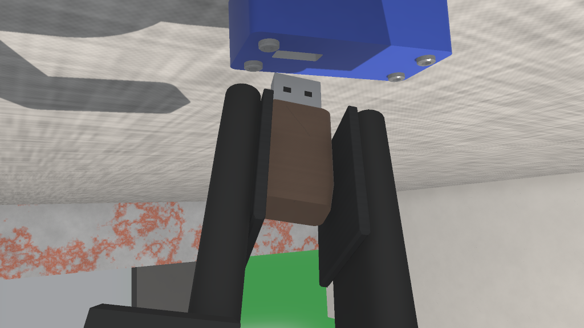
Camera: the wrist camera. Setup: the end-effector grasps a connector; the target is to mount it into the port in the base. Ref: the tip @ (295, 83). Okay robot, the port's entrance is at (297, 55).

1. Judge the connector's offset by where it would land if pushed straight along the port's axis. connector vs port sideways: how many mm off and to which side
1 mm, left
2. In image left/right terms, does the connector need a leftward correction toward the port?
No
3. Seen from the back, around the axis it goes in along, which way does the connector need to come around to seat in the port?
Clockwise
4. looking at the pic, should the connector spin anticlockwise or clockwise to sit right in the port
clockwise
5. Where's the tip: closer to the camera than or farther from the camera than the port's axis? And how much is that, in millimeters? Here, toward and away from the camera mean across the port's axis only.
0 mm
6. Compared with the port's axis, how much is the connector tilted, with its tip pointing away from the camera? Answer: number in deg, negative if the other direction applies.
32
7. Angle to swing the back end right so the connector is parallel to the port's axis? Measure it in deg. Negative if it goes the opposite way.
2
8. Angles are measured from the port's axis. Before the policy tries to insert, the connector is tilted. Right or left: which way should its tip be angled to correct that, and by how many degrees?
Left, 2 degrees
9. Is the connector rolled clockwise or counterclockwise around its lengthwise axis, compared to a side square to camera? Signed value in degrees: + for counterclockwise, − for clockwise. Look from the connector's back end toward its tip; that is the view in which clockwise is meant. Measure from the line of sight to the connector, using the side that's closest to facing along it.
-14
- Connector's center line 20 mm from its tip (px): (294, 141)
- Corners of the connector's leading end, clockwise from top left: (274, 71), (320, 81), (315, 94), (270, 85)
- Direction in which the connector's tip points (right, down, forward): [0.02, -0.78, 0.63]
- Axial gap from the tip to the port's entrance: 7 mm
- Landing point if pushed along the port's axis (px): (294, 56)
